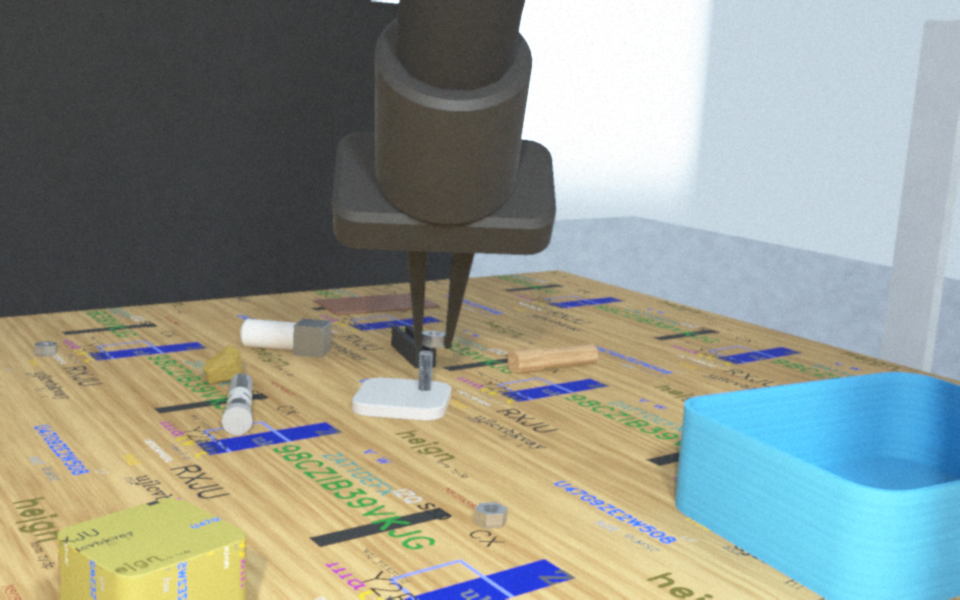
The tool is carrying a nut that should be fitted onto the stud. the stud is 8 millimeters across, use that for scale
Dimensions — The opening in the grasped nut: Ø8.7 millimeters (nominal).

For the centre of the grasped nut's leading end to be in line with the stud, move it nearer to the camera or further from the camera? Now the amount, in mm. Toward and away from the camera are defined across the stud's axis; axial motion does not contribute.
Unclear from this view: somewhere between 5 mm nearer and 5 mm further. A closer look or another angle would help.

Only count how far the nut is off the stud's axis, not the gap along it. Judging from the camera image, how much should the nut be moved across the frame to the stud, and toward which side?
4 mm toward the left

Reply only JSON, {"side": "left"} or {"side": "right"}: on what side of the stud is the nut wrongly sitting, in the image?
{"side": "right"}
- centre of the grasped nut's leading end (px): [433, 344]
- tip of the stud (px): [426, 352]
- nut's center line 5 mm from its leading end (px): [433, 336]
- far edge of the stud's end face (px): [426, 350]
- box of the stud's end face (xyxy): [419, 350, 432, 354]
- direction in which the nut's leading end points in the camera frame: [-0.10, 0.97, 0.21]
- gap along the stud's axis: 6 mm
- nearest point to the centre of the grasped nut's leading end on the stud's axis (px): [426, 343]
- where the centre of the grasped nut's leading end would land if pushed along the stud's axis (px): [432, 353]
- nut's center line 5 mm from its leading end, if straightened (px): [433, 336]
